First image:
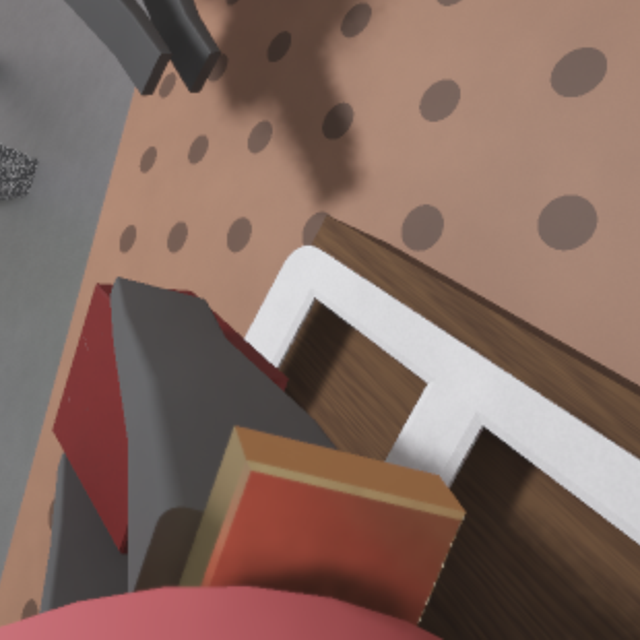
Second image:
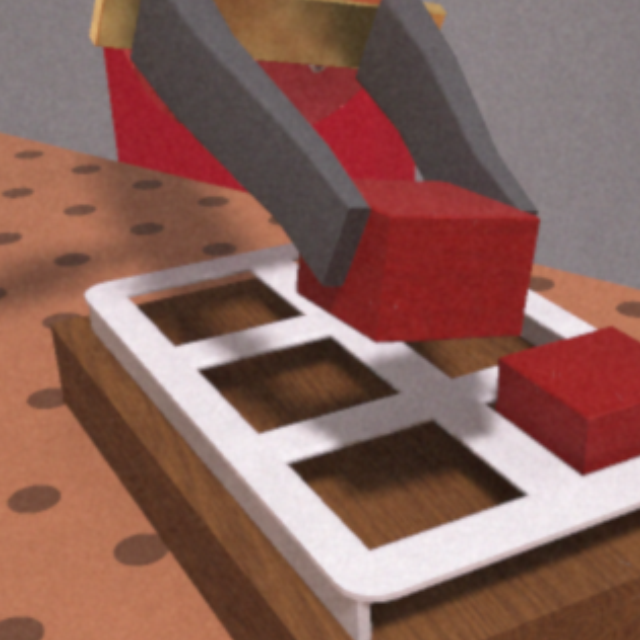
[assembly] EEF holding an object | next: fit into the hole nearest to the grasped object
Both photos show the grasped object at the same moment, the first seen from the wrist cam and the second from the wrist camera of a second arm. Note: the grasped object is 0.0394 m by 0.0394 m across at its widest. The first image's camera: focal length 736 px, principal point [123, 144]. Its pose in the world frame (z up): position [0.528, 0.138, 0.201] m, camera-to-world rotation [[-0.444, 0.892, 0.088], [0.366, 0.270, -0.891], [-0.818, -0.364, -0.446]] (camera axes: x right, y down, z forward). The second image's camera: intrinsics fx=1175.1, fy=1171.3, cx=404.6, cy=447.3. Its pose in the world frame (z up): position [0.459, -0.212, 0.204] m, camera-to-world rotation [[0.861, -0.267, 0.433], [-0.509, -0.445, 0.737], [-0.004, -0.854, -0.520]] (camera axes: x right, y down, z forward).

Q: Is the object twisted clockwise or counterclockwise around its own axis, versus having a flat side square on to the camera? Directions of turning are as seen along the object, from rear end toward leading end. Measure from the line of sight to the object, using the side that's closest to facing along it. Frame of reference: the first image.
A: Clockwise
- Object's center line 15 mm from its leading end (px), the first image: [157, 406]
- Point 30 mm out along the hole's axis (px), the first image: [238, 383]

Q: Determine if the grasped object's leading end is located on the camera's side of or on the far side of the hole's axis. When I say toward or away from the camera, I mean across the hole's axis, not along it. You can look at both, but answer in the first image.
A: Camera's side
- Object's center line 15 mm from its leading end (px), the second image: [413, 253]
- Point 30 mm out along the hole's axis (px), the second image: [403, 368]

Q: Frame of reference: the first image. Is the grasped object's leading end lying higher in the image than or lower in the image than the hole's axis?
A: Lower

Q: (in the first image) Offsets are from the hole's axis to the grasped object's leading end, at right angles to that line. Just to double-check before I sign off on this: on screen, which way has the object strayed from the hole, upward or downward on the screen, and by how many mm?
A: Downward, 6.7 mm
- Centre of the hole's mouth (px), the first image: [323, 408]
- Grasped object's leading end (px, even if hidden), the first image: [211, 406]
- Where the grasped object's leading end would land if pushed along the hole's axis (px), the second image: [406, 458]
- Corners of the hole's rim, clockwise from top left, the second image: [284, 458], [433, 414], [530, 491], [369, 547]
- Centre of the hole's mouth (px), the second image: [404, 474]

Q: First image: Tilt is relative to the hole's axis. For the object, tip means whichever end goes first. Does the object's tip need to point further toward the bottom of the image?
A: Yes
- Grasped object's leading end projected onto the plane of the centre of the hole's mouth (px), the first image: [330, 438]
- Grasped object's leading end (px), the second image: [405, 315]

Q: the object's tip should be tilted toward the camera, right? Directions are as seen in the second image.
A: no

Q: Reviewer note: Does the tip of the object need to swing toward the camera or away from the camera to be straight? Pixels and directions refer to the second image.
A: The tip needs to swing 9° away from the camera.

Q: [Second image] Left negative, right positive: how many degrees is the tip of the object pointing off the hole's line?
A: -7°

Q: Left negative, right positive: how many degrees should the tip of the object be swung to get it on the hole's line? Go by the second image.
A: 7°
